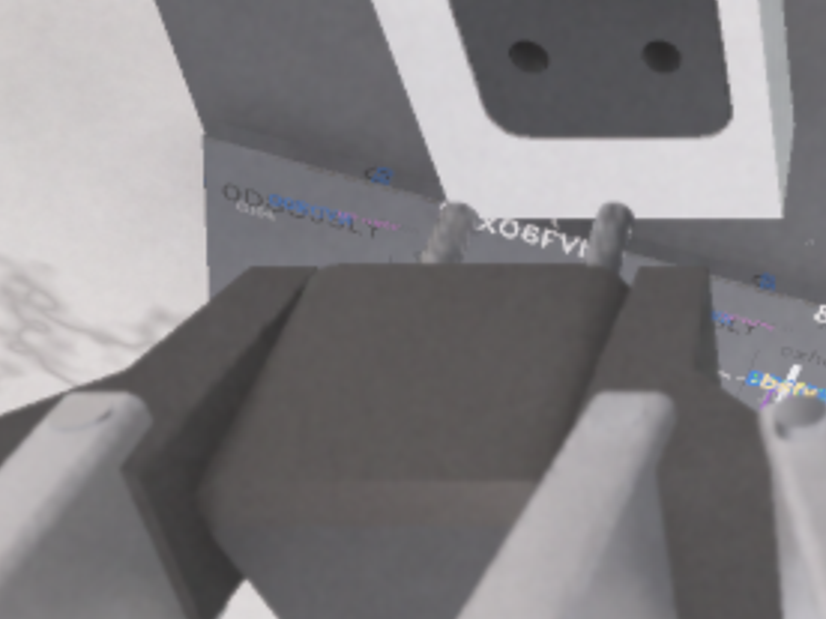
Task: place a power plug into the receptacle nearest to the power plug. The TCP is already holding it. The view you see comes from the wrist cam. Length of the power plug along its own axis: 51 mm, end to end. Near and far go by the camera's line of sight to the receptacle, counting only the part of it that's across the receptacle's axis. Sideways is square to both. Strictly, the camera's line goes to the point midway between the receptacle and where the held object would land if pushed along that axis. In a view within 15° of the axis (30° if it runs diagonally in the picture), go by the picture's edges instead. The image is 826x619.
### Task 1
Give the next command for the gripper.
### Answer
It's lined up and straight, so push it straight in.

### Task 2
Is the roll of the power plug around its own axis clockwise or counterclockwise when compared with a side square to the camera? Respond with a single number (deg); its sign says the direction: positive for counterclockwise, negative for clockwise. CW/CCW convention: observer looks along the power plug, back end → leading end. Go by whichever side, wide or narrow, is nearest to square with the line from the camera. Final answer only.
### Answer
27
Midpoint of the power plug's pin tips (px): x=539, y=212
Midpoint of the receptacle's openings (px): x=595, y=57
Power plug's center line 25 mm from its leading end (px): x=483, y=368
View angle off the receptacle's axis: 37°
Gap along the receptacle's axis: 33.6 mm
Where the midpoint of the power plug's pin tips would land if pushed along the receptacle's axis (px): x=595, y=57
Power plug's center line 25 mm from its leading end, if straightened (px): x=483, y=368
